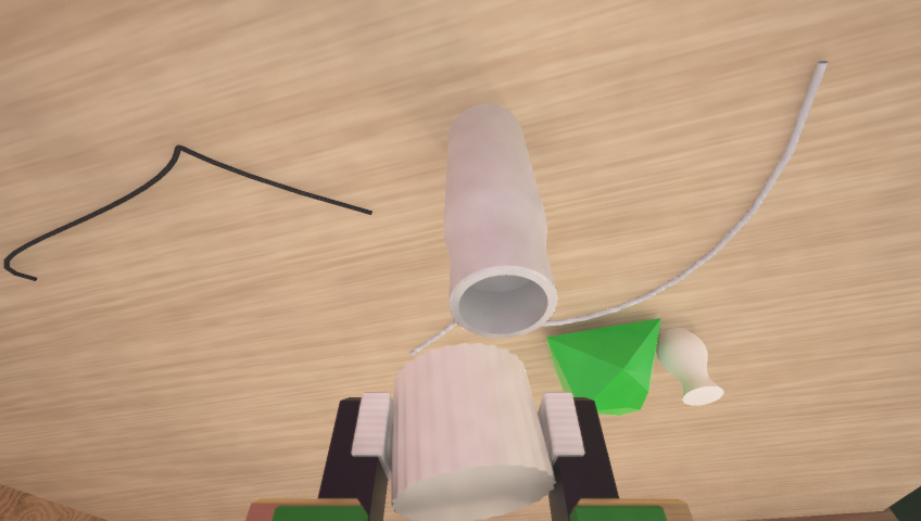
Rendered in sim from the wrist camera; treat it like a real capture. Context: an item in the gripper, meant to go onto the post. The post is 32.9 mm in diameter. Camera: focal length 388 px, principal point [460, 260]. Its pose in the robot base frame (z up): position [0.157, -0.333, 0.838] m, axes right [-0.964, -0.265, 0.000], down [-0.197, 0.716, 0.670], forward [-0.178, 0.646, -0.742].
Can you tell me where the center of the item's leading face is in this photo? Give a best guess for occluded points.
[460, 382]

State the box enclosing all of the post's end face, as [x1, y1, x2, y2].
[451, 268, 555, 338]

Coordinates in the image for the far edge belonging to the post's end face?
[502, 338]

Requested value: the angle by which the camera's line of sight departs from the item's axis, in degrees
60 degrees

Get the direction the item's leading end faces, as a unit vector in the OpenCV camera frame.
[-0.11, -0.67, 0.73]

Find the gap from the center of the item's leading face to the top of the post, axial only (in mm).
19.0 mm

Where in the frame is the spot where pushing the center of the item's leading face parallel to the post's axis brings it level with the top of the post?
[460, 329]

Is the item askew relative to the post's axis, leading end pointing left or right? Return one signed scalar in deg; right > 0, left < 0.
-7

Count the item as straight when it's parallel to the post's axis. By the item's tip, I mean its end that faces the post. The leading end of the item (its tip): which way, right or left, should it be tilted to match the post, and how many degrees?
Right, 7°

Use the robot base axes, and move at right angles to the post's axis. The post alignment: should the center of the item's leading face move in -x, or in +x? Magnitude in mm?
-x, 9.5 mm

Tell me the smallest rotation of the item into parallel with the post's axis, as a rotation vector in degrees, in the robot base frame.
[-1, 6, 0]

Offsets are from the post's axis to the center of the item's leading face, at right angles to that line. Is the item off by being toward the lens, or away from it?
Away from the lens, 10.4 mm.

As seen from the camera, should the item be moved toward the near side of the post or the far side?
near

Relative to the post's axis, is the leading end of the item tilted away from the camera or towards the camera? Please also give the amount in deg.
towards, 1 degree

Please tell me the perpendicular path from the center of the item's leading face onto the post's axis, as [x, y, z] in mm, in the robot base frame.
[-9.5, -14.3, 0.0]

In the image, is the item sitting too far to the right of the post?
No

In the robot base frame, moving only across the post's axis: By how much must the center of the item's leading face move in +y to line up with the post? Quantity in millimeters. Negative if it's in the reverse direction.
-14.3

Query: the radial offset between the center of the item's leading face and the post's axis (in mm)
17.2 mm
